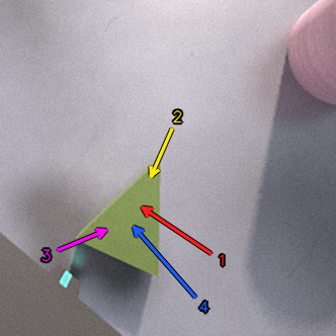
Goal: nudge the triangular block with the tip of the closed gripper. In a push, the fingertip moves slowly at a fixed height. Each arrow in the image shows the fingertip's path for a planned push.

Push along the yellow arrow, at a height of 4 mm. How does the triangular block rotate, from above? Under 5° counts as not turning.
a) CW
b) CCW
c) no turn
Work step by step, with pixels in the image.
The push goes from (171, 129) to (151, 176).
In the image, it goes mostly down.
The center of mass is at (131, 221).
The push's line passes through the center of mass.
Pushing down, through the center of mass, slides it with almost no turn.
Answer: c
